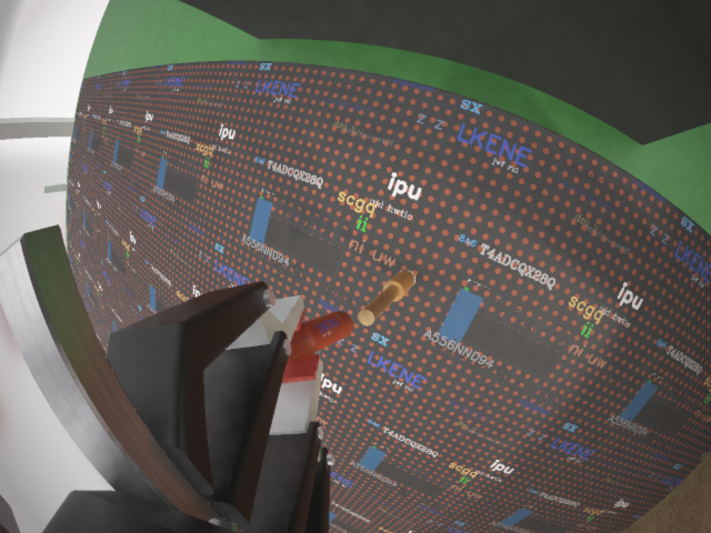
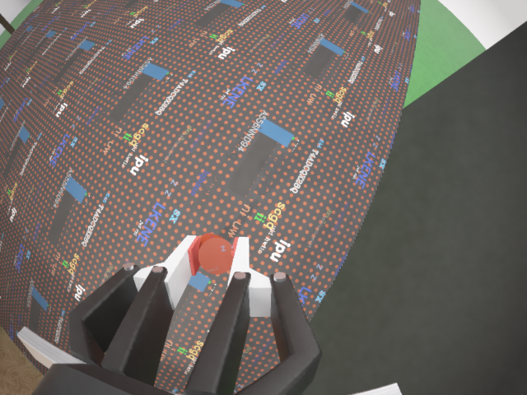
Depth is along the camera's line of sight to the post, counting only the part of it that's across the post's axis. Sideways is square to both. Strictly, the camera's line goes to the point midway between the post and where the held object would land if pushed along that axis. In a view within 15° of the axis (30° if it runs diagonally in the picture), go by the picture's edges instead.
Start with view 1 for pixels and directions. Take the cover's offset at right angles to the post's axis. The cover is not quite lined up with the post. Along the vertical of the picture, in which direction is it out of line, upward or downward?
Upward
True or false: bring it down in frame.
True
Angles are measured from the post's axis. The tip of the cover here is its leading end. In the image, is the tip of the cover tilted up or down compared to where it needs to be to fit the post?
down
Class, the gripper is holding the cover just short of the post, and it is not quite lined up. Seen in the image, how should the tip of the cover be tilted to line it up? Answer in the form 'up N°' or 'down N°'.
up 8°
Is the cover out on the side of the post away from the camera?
Yes
